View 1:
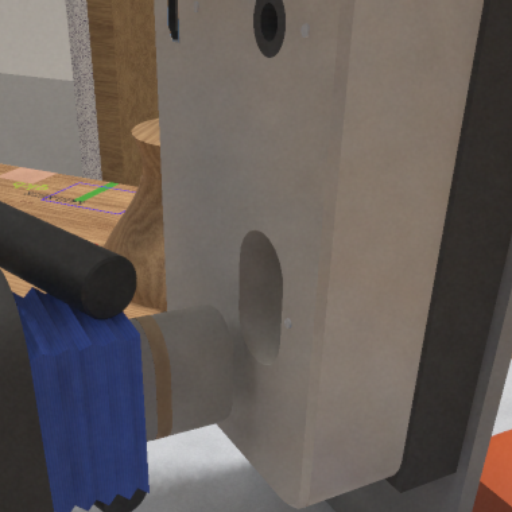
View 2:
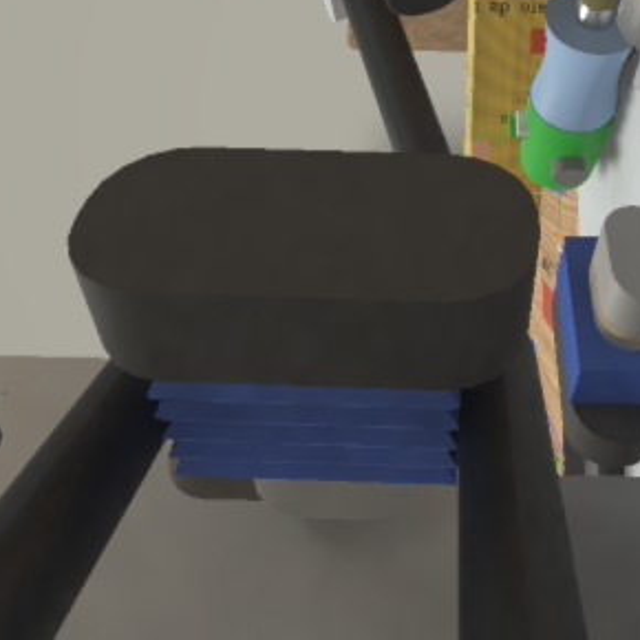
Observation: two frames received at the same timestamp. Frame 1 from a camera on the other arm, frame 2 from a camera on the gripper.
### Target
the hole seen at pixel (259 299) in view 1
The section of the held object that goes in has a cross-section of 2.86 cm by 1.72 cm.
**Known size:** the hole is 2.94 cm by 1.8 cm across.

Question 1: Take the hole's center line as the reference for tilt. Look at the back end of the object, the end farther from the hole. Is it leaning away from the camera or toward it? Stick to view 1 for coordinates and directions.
Away
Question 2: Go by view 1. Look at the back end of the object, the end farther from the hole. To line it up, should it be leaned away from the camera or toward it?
Toward it
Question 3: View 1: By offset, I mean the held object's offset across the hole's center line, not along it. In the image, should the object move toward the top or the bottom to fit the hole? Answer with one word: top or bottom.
top
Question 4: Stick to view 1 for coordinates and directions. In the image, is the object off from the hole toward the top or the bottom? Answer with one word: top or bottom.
bottom
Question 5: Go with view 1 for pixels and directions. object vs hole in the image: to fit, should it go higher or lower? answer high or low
high
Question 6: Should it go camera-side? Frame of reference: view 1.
Yes.
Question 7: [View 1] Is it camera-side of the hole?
No.
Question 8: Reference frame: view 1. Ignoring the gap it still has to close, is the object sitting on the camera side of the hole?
No
